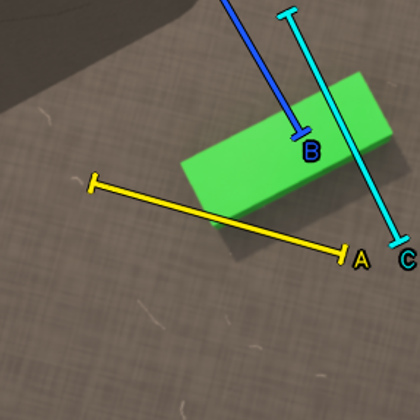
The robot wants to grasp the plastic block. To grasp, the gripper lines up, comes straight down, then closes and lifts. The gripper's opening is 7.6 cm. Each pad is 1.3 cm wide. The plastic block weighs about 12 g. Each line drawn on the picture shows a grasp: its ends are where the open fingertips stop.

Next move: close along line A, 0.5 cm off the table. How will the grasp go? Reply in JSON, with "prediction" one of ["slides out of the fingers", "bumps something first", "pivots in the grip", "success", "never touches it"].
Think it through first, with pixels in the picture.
Open fingertips: [92, 183] and [342, 254]
Way in: clear.
The fingers overlap it by 0.6 cm from their tips.
They meet a corner or a slope.
That's too steep for friction to hold.
Answer: {"prediction": "slides out of the fingers"}
